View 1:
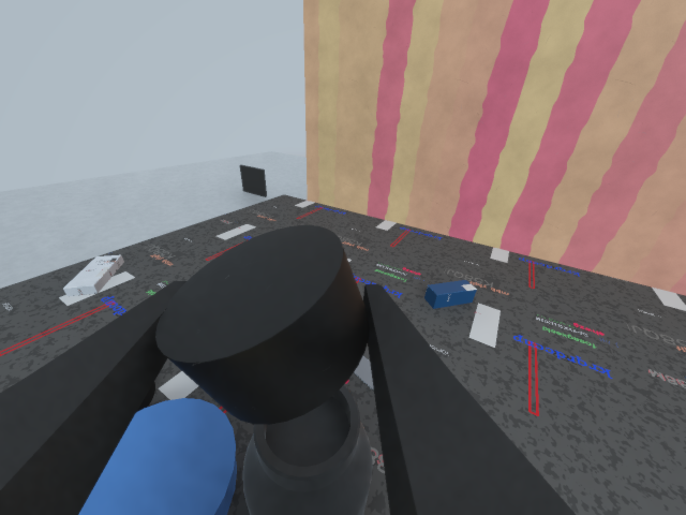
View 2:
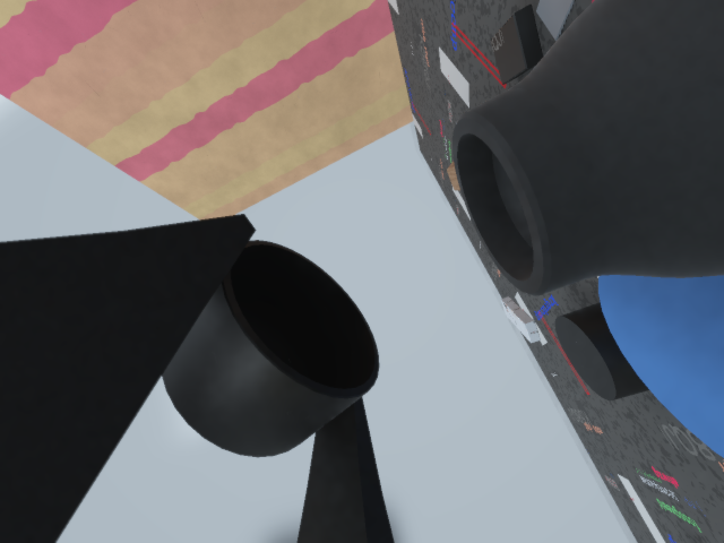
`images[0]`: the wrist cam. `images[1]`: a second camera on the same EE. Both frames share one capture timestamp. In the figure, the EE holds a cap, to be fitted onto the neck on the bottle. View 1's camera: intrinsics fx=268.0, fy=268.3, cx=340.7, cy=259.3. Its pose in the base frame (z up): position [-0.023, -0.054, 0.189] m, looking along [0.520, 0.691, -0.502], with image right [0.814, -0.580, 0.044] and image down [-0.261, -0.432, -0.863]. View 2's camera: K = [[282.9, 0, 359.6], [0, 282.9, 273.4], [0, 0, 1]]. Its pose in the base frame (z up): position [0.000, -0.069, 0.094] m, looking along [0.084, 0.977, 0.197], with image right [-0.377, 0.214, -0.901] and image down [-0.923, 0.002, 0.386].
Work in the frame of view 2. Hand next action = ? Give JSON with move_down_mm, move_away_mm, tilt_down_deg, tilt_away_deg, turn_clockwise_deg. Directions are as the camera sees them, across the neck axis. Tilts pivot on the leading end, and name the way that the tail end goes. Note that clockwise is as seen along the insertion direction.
{"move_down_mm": -5.2, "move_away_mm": 1.6, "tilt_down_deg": -20, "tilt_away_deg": -7, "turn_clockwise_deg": 0}
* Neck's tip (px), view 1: (308, 416)
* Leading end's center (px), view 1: (292, 338)
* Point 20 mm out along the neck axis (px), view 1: (307, 386)
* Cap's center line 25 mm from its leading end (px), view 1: (254, 280)
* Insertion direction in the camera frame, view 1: [-0.04, 0.86, 0.50]
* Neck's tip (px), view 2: (489, 210)
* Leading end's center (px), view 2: (313, 307)
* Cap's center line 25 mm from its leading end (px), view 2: (259, 360)
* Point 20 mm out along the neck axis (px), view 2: (411, 244)
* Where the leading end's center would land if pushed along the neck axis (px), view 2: (500, 229)
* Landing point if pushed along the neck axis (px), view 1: (298, 426)
